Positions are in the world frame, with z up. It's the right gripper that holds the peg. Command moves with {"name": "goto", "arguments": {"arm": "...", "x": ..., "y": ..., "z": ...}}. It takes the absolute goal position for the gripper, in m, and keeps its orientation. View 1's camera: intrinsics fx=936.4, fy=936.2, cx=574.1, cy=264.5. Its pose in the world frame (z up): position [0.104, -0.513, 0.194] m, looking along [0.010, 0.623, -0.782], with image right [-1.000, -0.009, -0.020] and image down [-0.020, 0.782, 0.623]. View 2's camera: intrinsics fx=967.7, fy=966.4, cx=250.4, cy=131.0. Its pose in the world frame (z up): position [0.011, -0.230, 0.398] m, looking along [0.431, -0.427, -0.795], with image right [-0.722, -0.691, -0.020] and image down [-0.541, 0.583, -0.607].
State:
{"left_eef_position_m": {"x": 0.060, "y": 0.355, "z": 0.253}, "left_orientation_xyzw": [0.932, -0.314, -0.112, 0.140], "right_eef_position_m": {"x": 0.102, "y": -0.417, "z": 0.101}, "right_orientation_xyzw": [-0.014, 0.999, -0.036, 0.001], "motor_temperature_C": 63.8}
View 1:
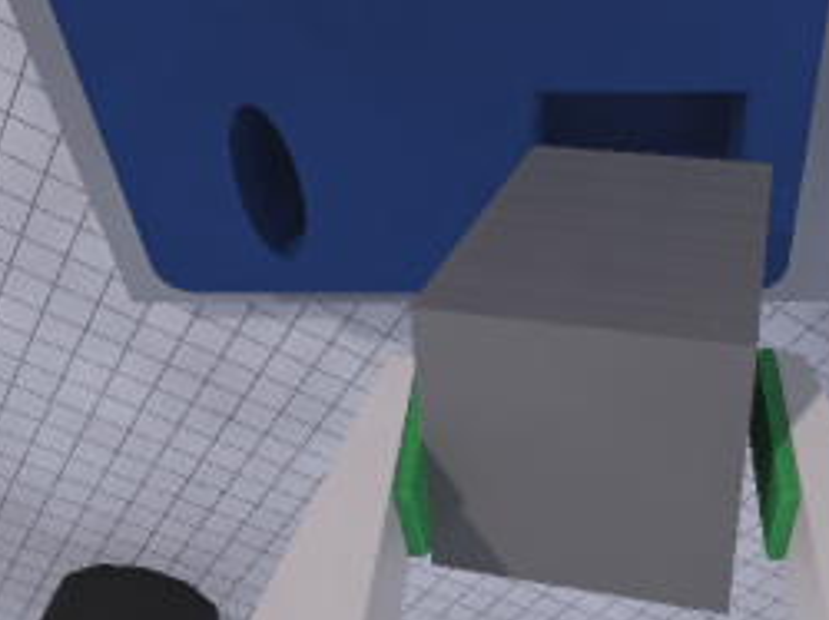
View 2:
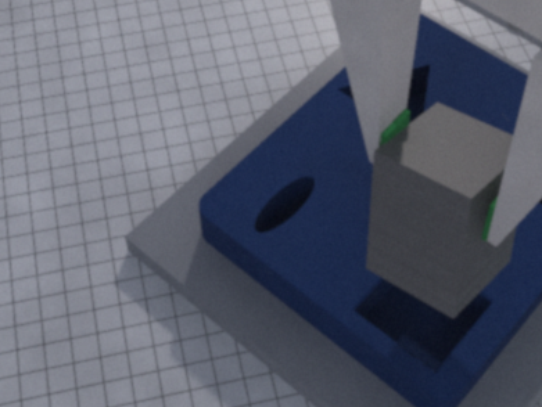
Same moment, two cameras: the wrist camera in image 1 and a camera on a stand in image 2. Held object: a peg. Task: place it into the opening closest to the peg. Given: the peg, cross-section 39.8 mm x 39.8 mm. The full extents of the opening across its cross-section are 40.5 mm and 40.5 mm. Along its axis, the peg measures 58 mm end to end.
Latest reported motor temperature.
63.8 C
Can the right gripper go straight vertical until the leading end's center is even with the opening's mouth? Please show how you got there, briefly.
Now at {"x": 0.102, "y": -0.417, "z": 0.101}
Move by {"x": 0.000, "y": 0.000, "z": -0.029}
x: 0.102 + 0.000 = 0.102
y: -0.417 + 0.000 = -0.417
z: 0.101 - 0.029 = 0.072
Answer: {"name": "goto", "arguments": {"arm": "right", "x": 0.102, "y": -0.417, "z": 0.072}}
